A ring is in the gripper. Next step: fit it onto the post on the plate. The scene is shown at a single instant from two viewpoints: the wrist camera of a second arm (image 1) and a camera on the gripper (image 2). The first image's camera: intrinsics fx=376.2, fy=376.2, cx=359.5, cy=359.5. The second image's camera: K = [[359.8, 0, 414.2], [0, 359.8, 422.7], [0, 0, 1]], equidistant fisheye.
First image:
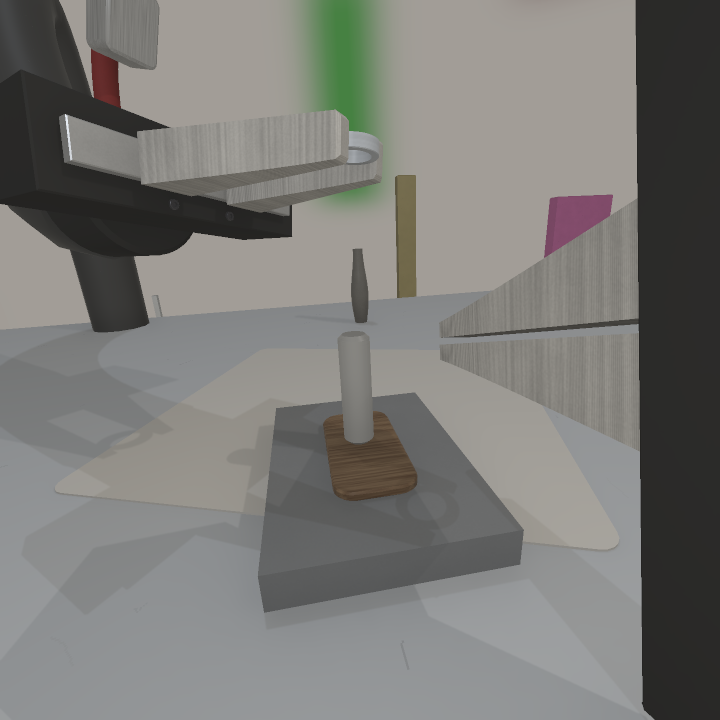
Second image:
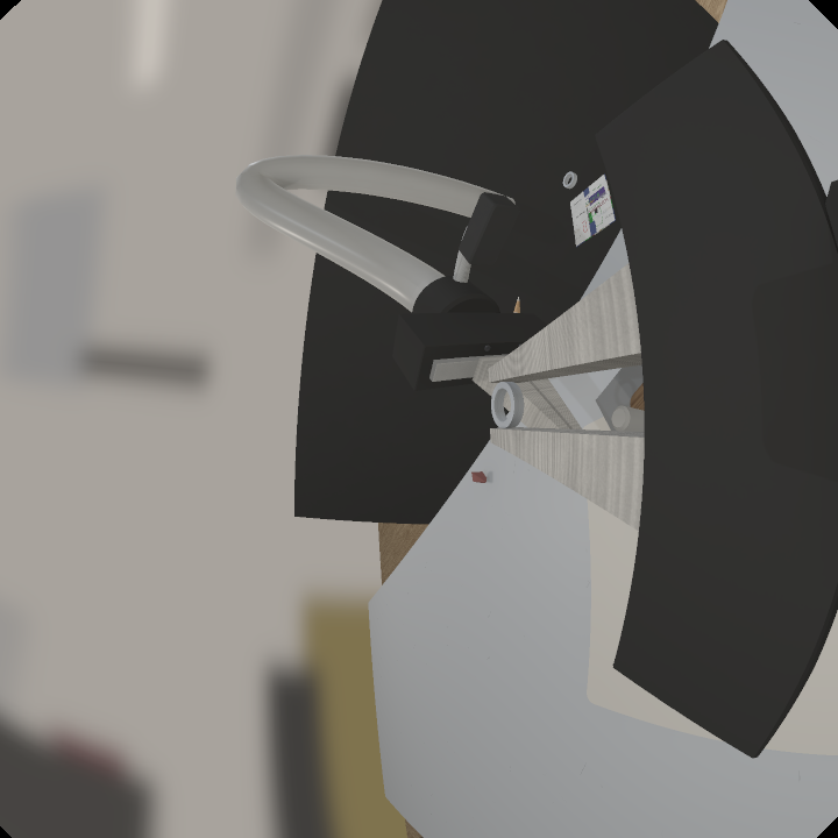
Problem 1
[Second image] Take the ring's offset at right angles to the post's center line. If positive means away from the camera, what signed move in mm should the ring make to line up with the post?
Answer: -2.3 mm
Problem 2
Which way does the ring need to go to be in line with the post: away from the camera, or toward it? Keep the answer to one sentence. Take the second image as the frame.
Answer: It needs to go toward the camera.
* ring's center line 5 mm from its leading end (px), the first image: (352, 143)
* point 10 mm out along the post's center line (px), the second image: (607, 415)
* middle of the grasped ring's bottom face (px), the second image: (511, 404)
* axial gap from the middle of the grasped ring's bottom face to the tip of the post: 72.5 mm
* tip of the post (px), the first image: (353, 333)
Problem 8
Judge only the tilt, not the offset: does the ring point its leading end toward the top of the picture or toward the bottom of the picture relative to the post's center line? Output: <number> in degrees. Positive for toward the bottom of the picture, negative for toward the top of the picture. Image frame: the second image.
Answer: -8
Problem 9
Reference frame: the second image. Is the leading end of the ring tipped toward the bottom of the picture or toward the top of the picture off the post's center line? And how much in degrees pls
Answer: 8 degrees up
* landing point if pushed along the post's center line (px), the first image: (361, 333)
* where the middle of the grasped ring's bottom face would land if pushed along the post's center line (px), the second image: (614, 422)
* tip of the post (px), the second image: (618, 418)
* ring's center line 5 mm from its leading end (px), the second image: (502, 405)
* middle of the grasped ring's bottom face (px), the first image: (352, 156)
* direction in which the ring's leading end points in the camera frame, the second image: [0.96, -0.03, 0.28]
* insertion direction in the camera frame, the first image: [0.05, 0.95, 0.31]
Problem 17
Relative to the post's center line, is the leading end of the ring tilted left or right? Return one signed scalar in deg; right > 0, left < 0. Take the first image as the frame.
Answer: -4
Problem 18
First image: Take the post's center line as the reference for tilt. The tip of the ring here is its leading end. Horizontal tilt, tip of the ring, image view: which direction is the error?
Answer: Left
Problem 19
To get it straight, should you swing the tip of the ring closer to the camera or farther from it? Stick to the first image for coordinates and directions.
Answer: farther
